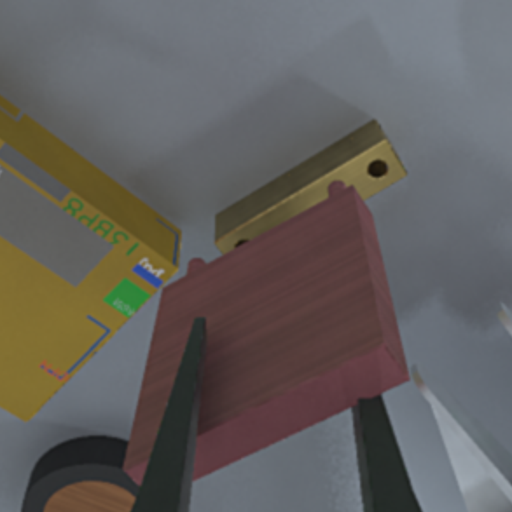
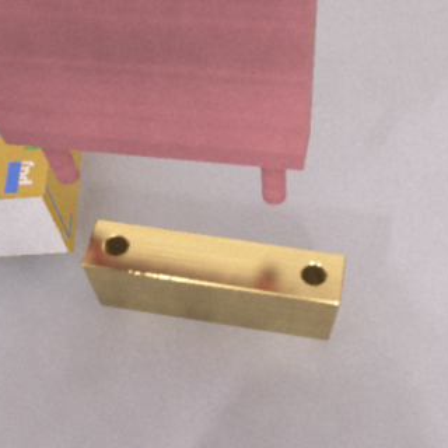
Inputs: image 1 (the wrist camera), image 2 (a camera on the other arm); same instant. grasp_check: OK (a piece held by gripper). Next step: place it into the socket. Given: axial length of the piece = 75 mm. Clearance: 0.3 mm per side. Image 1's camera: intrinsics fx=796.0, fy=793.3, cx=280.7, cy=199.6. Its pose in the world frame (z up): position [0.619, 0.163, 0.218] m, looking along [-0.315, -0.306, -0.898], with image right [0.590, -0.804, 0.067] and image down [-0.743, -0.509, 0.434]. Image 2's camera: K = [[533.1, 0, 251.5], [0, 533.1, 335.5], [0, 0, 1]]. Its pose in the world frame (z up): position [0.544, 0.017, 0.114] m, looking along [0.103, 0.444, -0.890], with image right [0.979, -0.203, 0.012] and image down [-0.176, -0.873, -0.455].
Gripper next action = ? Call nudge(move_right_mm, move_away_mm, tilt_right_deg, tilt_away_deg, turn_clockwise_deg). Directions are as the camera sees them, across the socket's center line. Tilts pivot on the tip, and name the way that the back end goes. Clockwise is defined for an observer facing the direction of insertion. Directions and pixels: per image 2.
nudge(7.3, -11.0, 4, -1, 0)

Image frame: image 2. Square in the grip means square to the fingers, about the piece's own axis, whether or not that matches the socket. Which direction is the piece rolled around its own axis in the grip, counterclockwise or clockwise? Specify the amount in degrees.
32 degrees counterclockwise
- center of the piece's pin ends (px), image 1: [265, 226]
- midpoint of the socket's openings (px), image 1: [309, 209]
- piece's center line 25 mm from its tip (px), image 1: [264, 277]
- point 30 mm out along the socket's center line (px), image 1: [321, 263]
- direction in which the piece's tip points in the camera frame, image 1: [-0.01, -0.47, 0.88]
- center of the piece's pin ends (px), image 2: [169, 187]
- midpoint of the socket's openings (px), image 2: [213, 259]
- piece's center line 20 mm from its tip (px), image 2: [147, 106]
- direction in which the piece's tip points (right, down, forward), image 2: [0.05, 0.47, 0.88]
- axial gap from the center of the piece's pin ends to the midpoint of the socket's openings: 12 mm
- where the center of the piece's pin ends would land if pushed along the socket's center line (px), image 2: [175, 223]
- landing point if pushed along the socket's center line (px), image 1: [263, 207]

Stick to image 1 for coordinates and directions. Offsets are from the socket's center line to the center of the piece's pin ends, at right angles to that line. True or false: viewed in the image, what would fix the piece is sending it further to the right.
True

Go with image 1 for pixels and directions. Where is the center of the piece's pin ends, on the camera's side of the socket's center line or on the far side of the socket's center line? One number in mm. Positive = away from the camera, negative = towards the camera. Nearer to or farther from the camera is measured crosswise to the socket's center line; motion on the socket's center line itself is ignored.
-3

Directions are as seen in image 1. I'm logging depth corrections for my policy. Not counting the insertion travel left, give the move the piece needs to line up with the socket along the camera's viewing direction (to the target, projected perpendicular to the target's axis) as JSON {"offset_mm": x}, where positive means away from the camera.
{"offset_mm": 3}
